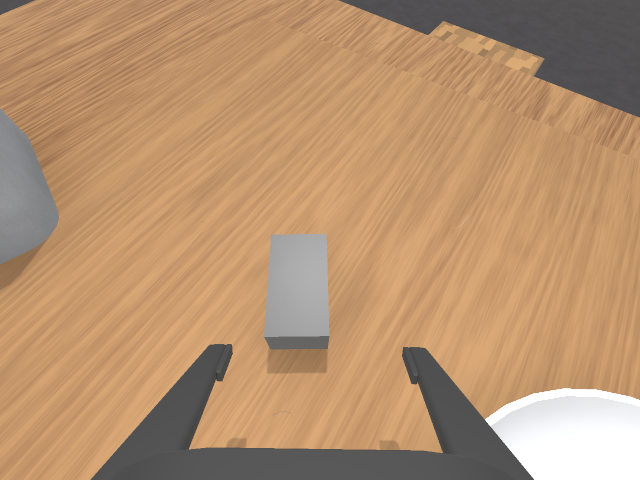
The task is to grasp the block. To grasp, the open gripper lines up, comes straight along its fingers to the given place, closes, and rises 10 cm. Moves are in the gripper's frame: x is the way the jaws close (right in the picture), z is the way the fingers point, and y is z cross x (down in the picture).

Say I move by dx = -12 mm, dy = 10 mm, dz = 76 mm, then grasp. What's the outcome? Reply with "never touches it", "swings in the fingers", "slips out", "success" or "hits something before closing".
success

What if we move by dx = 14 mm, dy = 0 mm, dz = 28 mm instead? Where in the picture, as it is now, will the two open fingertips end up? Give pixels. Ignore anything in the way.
(278, 308) and (418, 311)

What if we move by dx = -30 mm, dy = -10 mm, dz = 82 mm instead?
(215, 244) and (323, 246)

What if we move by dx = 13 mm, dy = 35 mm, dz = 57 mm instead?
(283, 336) and (395, 337)

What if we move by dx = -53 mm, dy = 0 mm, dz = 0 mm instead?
(92, 346) and (262, 348)

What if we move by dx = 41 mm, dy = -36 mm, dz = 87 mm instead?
(335, 202) and (444, 204)

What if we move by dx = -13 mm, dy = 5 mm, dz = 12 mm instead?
(208, 337) and (362, 340)

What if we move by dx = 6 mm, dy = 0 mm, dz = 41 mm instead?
(264, 294) and (394, 296)
